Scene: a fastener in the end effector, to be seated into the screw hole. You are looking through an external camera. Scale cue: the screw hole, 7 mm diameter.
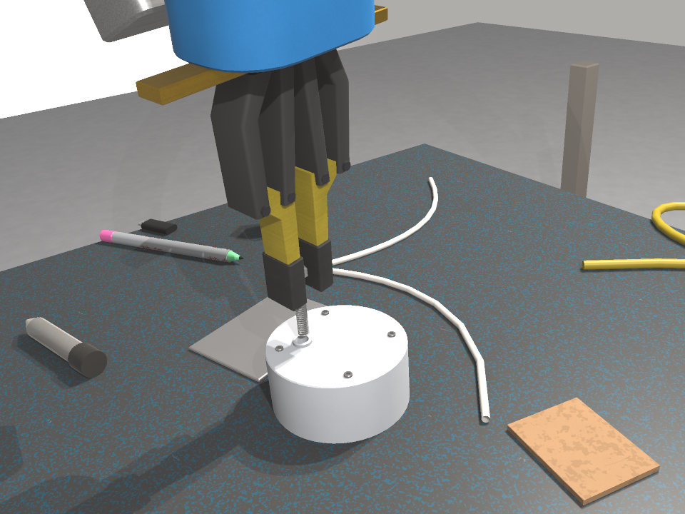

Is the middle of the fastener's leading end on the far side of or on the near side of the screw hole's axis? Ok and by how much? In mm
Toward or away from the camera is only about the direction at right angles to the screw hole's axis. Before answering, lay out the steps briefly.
Tip at (303, 333), screw hole at (302, 339)
Gap along the axis ≈ 3.6 mm
Pushed straight in, it lands at (304, 339)
Its miss has a component of 0.2 px to the near side
Scale that way ≈ 1.08 px/mm
Offset = 0.2 / 1.08 = 0.2 mm
Answer: 0.2 mm to the near side

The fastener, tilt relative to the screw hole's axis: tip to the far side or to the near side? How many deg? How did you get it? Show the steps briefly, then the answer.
If it were straight, the fastener would be seen about 57° from end-on
It's seen about 57° from end-on
Its rear end leans 57 - 57 = 0°
Answer: 0 degrees
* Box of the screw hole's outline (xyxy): [295, 335, 308, 343]
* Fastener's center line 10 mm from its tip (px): (301, 317)
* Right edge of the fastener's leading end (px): (309, 332)
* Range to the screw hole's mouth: 35.6 cm
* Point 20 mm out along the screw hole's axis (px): (298, 306)
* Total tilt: 0 degrees
